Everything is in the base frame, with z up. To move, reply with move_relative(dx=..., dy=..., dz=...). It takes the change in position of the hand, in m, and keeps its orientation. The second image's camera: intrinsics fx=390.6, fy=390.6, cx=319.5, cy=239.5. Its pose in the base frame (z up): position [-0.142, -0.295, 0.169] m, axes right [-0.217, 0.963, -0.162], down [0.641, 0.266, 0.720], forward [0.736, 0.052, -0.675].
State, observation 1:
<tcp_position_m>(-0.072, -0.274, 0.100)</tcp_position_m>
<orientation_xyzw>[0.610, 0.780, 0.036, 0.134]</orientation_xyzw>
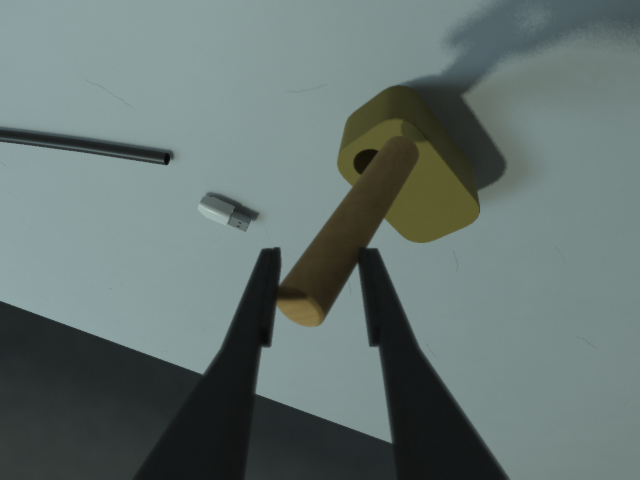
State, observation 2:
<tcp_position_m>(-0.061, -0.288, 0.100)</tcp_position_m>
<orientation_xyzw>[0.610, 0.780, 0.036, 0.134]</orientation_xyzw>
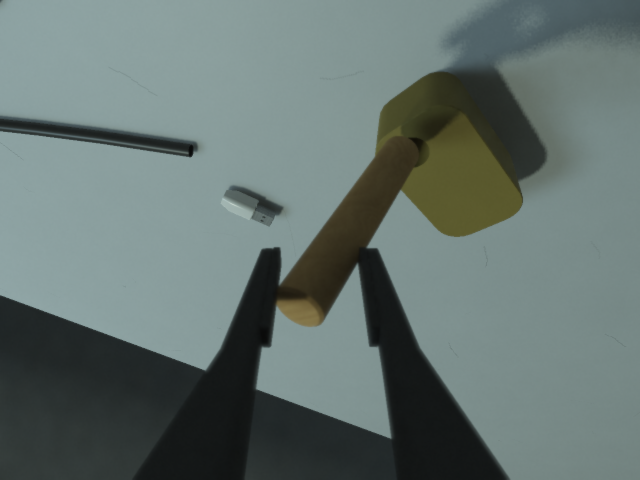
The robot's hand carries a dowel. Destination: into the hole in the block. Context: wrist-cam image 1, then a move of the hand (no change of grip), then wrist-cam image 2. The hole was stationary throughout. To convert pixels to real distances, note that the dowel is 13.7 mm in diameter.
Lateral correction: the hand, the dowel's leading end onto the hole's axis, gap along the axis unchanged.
move_relative(dx=0.008, dy=0.007, dz=0.000)
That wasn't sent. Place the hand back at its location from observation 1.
move_relative(dx=-0.011, dy=0.014, dz=0.000)
